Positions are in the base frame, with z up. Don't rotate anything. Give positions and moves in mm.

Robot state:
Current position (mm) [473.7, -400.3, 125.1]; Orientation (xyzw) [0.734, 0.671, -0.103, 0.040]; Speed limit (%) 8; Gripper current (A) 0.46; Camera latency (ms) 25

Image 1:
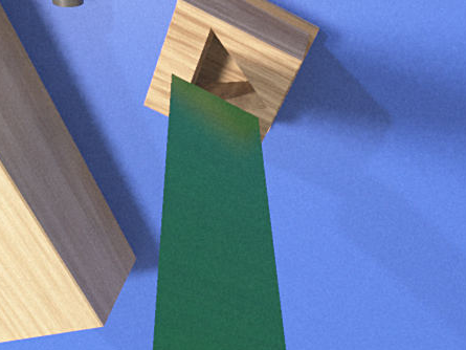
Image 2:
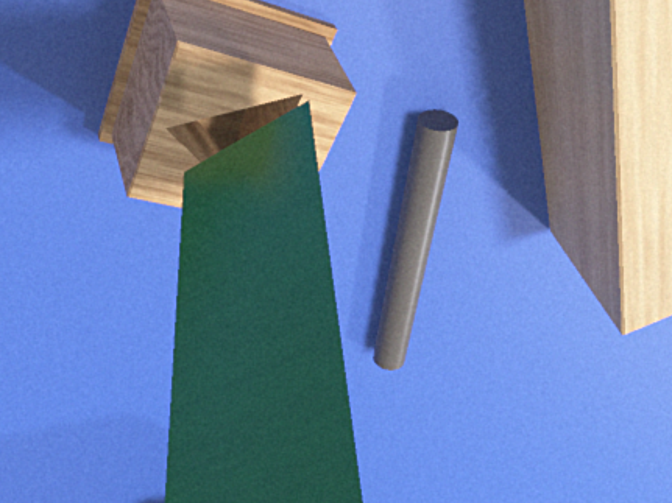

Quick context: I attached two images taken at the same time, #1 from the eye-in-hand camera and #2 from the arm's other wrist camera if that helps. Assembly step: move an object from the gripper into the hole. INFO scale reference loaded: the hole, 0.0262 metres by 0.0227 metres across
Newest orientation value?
[0.734, 0.671, -0.103, 0.040]
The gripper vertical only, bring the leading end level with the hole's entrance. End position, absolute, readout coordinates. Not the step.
[473.7, -400.3, 111.2]
